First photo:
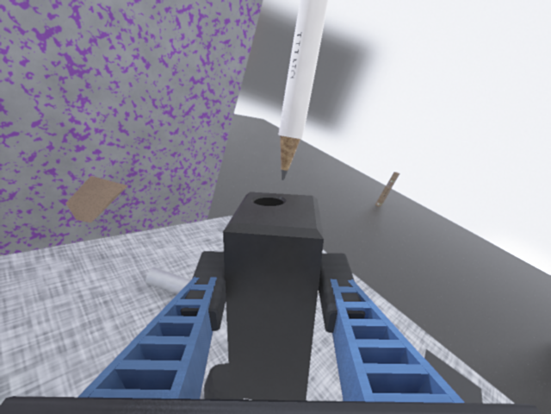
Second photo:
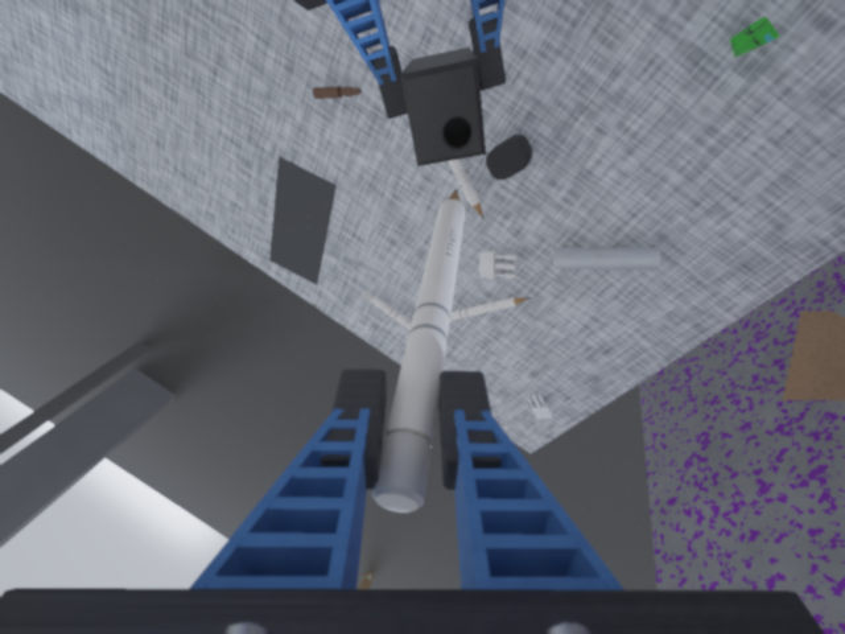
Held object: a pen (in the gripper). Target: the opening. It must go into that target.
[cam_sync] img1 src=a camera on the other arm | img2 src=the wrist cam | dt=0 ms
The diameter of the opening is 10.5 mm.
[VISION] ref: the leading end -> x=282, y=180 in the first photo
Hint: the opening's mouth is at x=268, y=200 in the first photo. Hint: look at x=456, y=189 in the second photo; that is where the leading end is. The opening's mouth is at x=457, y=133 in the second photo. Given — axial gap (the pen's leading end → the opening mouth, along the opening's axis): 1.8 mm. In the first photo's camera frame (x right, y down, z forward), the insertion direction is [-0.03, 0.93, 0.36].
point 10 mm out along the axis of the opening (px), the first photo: x=269, y=171
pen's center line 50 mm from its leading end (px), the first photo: x=306, y=46
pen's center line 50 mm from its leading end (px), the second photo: x=442, y=261
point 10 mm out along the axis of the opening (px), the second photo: x=458, y=140
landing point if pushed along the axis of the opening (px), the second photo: x=456, y=188
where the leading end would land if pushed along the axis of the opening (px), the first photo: x=282, y=184
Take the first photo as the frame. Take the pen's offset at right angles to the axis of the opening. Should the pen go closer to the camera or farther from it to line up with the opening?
Closer
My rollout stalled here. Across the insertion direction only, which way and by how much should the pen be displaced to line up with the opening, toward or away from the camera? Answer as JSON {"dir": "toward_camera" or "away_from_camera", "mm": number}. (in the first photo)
{"dir": "toward_camera", "mm": 20.2}
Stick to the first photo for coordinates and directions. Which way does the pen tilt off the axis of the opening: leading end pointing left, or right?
left
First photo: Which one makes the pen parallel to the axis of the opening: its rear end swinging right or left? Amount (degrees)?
left, 7°
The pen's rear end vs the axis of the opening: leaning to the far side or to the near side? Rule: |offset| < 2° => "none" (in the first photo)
far side
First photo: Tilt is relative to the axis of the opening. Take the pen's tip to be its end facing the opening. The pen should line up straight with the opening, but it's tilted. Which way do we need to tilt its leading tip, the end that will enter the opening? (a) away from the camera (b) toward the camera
a
